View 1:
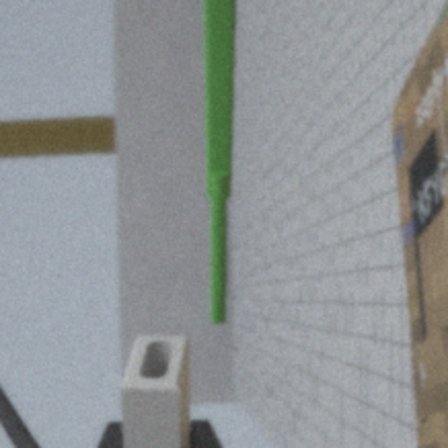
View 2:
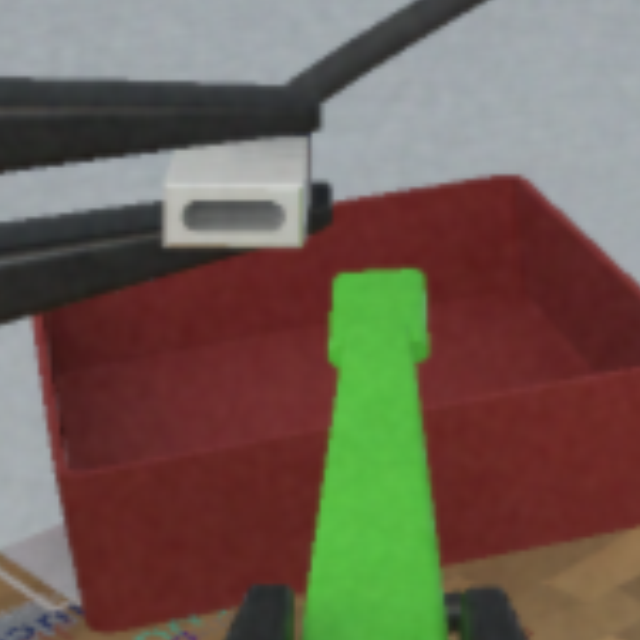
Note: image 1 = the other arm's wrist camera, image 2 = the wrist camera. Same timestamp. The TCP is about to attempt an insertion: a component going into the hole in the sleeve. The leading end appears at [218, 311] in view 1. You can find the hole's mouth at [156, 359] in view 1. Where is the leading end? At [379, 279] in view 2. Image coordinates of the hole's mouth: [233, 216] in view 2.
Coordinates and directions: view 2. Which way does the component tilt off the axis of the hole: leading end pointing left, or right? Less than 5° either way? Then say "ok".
ok
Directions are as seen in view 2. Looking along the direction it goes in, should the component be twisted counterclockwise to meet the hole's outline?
No.
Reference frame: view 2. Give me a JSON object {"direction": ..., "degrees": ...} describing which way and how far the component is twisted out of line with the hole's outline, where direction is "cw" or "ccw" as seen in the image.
{"direction": "ccw", "degrees": 4.4}
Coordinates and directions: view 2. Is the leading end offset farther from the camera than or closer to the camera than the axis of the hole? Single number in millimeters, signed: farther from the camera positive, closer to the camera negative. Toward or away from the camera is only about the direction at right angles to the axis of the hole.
+4
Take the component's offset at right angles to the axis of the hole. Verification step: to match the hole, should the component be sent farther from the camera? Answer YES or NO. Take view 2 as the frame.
NO
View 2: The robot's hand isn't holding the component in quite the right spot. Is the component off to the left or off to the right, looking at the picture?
It's off to the right.
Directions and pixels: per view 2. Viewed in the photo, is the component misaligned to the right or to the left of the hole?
Right
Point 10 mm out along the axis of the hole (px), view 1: [154, 272]
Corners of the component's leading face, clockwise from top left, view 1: [210, 299], [224, 299], [226, 324], [211, 324]
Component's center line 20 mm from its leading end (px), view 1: [219, 148]
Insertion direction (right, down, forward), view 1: [0.00, 0.85, 0.53]
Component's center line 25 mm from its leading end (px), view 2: [378, 387]
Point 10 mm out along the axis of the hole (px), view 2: [224, 252]
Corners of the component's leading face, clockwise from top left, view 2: [336, 273], [421, 268], [422, 286], [337, 291]
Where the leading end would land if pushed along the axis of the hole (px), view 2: [379, 279]
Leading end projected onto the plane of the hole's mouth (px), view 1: [218, 312]
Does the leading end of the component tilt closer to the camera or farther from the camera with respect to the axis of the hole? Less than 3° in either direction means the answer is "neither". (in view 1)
neither
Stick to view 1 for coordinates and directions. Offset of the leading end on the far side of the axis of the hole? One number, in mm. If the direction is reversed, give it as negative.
+13
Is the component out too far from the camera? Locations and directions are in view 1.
Yes
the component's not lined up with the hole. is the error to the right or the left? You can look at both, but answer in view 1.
to the right
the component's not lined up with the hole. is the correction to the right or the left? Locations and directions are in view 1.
to the left
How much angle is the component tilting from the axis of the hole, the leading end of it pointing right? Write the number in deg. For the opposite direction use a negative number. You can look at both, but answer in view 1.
0.0
